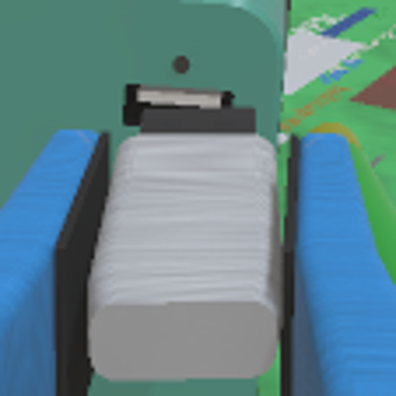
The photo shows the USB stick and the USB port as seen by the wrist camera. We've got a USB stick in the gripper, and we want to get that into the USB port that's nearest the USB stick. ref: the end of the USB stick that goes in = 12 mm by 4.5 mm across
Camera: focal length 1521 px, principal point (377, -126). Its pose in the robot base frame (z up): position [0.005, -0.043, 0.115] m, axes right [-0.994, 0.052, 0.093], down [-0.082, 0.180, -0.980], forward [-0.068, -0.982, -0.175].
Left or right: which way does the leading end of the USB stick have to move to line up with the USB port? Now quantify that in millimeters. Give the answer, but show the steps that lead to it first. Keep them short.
Tip at (199, 126), USB port at (178, 108)
Gap along the axis ≈ 11.9 mm
Pushed straight in, it lands at (205, 91)
Its miss has a component of 23.6 px right
Scale that way ≈ 8.67 px/mm
Offset = 23.6 / 8.67 = 2.7 mm
=> Left, 2.7 mm
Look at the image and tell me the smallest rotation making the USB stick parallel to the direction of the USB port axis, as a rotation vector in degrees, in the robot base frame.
[-1, 0, -2]
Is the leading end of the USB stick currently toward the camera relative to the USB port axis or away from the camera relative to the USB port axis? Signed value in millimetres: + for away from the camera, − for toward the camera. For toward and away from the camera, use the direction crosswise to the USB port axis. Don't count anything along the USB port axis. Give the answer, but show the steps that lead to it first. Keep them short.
Tip at (199, 126), USB port at (178, 108)
Gap along the axis ≈ 11.9 mm
Pushed straight in, it lands at (205, 91)
Its miss has a component of 21.9 px toward the camera
Scale that way ≈ 8.27 px/mm
Offset = 21.9 / 8.27 = 2.6 mm
=> -2.6
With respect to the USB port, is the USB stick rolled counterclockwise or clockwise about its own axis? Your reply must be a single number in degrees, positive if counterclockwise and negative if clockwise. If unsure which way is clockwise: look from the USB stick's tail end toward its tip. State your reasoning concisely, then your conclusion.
Across its tip, its midline runs from (143, 127) to (255, 126)
Matched to the USB port, that would run from (143, 123) to (254, 130)
So it's rolled about 4° counterclockwise
=> 4
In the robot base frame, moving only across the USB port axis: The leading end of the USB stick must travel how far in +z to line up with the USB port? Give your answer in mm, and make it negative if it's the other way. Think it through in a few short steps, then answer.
Move right ≈ -2.7 mm, along [-0.99, 0.00, -0.12]
Move away from the camera ≈ 2.6 mm, along [0.12, 0.00, -0.99]
z: -2.7 × -0.12 + 2.6 × -0.99 = -2.2 mm
=> -2.2
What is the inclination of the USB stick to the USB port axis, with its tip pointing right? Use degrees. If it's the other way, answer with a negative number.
-2
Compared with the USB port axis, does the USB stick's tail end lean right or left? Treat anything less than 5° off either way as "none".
none
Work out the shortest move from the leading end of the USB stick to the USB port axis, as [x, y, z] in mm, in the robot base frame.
[3.0, 0.0, -2.3]
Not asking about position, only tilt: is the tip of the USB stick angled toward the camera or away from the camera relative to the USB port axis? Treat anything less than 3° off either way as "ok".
ok
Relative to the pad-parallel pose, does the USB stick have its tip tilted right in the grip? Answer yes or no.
No
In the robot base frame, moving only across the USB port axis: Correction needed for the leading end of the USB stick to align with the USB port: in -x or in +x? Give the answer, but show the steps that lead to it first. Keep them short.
Move right ≈ -2.7 mm, along [-0.99, 0.00, -0.12]
Move away from the camera ≈ 2.6 mm, along [0.12, 0.00, -0.99]
x: -2.7 × -0.99 + 2.6 × 0.12 = 3.0 mm
=> +x
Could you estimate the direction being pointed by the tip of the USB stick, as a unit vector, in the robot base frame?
[0.04, -1.00, -0.01]
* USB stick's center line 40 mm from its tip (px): (187, 288)
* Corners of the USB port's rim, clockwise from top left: (124, 83), (234, 91), (231, 133), (122, 125)
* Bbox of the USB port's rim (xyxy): [122, 83, 234, 133]
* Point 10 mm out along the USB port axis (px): (171, 138)
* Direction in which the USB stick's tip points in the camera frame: [-0.09, -0.17, 0.98]
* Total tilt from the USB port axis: 2°
